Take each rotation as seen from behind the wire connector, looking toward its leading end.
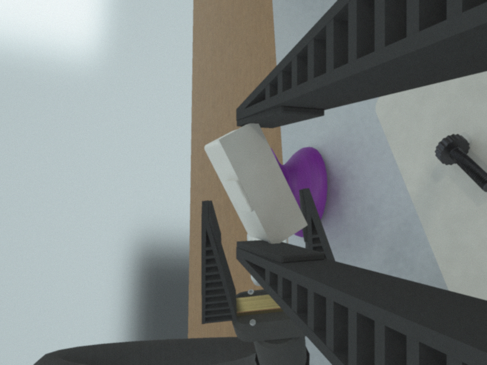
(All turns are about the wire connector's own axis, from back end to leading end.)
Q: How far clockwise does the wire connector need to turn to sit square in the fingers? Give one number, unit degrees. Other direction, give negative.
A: 28.2
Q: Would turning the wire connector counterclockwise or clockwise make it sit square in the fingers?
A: Clockwise
